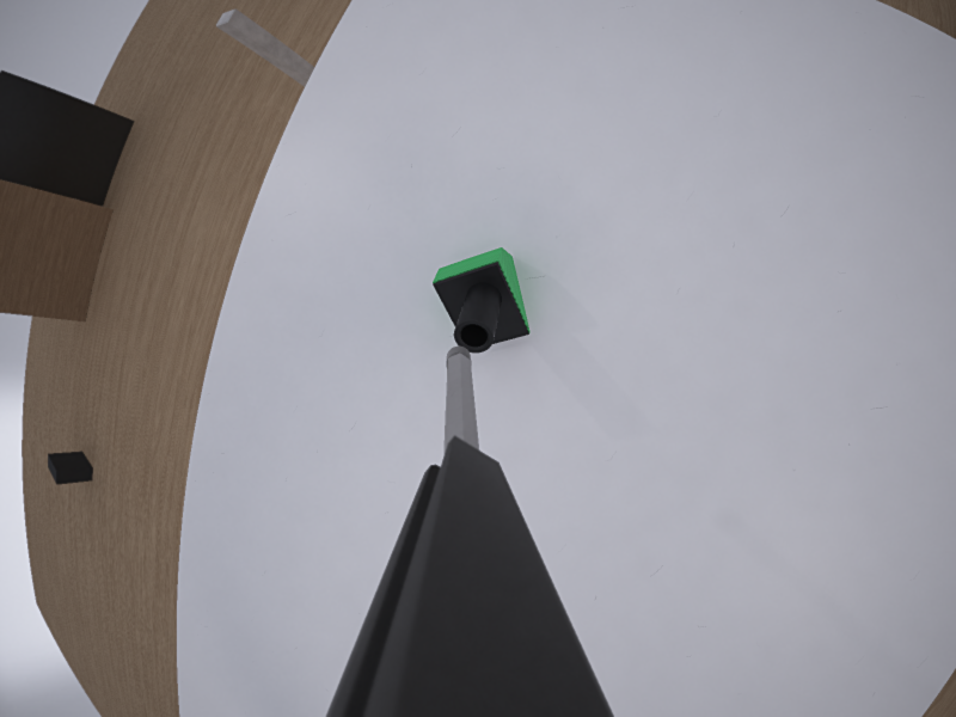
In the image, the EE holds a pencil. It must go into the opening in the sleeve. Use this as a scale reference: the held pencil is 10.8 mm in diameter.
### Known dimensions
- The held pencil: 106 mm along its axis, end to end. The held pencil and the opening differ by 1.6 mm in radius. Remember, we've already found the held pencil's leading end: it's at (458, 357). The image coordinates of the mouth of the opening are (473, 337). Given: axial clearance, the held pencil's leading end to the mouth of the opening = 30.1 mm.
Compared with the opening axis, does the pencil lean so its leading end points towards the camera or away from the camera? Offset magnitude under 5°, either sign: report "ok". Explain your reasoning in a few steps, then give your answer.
If it were straight, the pencil would be seen about 39° from end-on
It's seen about 19° from end-on
Its rear end leans 39 - 19 = 20° towards the camera, so its leading end points away from the camera
Final answer: away

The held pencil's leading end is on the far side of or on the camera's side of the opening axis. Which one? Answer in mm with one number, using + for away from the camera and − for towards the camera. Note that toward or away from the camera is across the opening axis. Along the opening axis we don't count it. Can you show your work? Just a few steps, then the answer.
Leading end at (458, 357), opening at (473, 337)
Gap along the axis ≈ 30.1 mm
Pushed straight in, it lands at (469, 320)
Its miss has a component of 14.8 px towards the camera
Scale that way ≈ 1.63 px/mm
Offset = 14.8 / 1.63 = 9.1 mm
Final answer: -9.1

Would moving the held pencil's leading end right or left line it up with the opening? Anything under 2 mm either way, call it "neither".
right

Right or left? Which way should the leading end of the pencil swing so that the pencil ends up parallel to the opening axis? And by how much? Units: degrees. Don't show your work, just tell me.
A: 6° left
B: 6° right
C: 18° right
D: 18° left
B

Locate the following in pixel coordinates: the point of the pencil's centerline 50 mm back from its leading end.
(459, 403)

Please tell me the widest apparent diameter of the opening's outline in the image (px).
27 px

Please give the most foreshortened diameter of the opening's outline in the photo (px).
22 px

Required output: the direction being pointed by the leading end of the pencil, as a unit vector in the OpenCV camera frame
[-0.04, -0.35, 0.93]

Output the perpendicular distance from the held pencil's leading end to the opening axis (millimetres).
10.1 mm

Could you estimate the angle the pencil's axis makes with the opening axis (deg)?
22°
